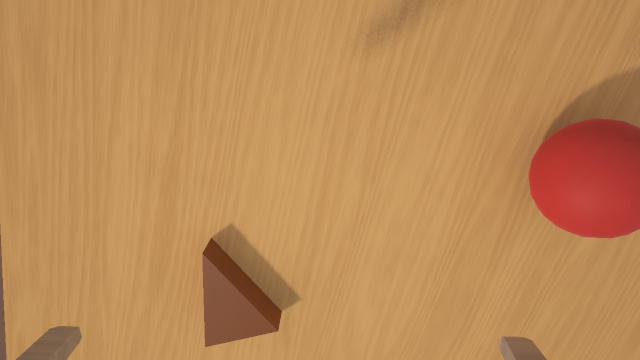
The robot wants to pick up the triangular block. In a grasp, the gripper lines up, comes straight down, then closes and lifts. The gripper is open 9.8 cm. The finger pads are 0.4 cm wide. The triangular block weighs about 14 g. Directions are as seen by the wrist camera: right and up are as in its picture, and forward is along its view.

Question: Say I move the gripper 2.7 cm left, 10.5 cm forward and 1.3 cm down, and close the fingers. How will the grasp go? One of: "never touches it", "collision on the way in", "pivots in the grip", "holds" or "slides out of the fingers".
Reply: holds
